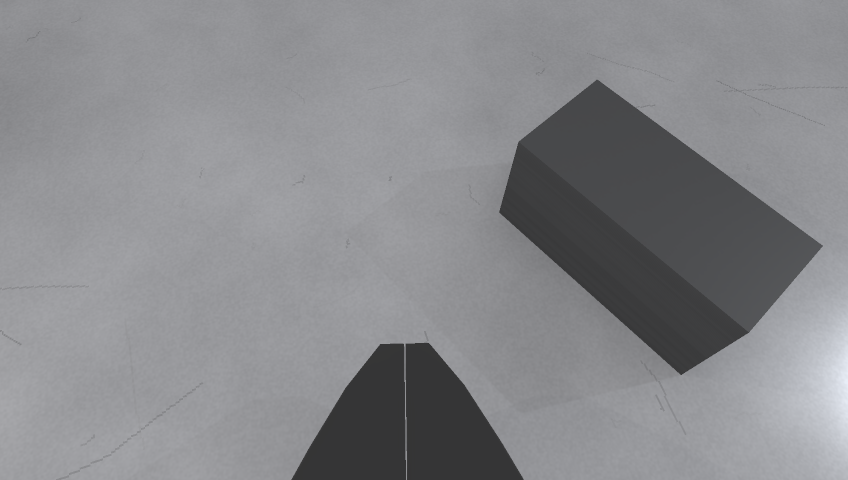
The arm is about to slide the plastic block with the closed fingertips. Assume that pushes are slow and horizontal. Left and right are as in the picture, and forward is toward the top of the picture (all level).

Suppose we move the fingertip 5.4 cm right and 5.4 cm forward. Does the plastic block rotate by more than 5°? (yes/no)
yes

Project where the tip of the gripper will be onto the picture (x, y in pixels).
(637, 150)
